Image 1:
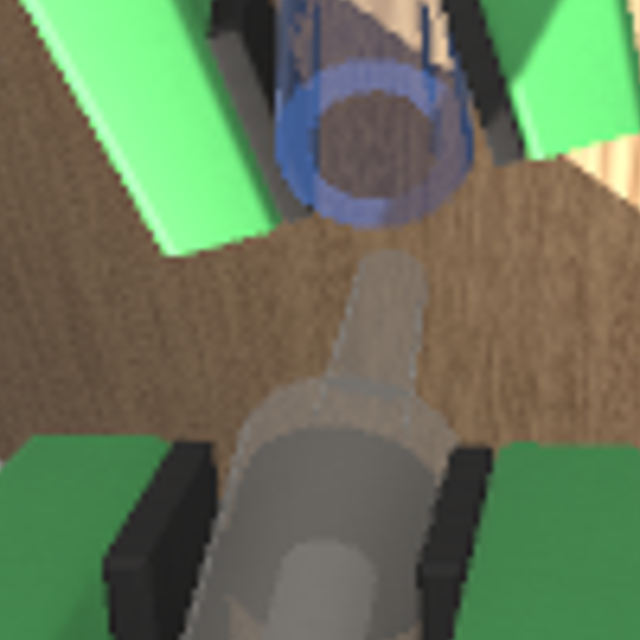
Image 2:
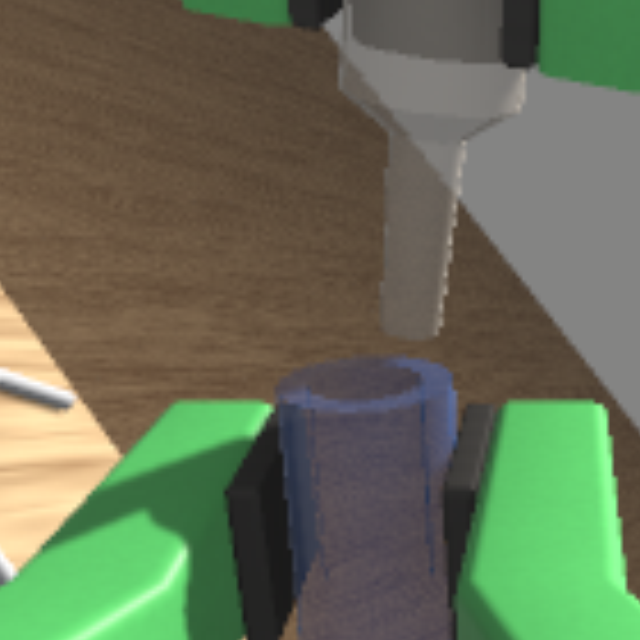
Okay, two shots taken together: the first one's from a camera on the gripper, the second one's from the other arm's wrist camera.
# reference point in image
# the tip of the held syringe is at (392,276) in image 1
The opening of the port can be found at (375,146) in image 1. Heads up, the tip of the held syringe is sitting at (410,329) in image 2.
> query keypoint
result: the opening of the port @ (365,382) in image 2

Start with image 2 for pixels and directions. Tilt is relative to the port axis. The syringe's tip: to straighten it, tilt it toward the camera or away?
Toward, by 4°.
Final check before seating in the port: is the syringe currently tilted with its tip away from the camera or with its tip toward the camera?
It is tilted with its tip 4° away from the camera.
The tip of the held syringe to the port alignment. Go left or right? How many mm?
4 mm left
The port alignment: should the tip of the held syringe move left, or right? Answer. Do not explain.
Left
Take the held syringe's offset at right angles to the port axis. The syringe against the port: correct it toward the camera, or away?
toward the camera
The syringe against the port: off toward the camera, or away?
away
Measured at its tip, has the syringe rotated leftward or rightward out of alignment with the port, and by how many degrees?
Leftward, 8°
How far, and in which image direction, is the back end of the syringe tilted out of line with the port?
8° to the right
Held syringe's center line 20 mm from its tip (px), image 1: (351,470)
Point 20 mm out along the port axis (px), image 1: (380,332)
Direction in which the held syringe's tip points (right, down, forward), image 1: [0.03, -0.66, 0.75]
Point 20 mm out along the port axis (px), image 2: (346,117)
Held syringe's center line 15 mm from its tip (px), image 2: (426,150)
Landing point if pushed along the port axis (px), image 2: (411,344)
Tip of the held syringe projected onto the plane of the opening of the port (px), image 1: (392,265)
